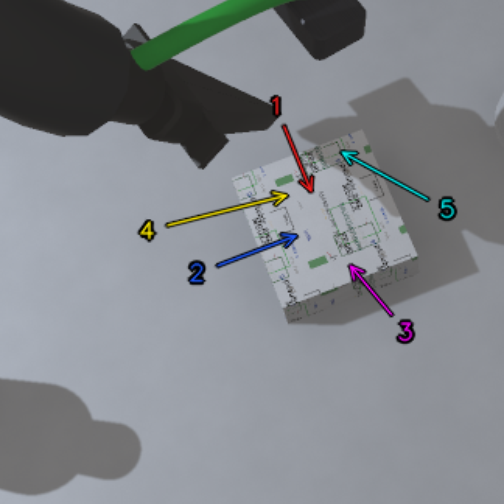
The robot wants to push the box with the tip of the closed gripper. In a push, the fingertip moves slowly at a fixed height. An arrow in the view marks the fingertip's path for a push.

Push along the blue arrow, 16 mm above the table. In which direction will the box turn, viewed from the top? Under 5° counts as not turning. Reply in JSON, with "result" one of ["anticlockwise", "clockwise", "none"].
{"result": "none"}
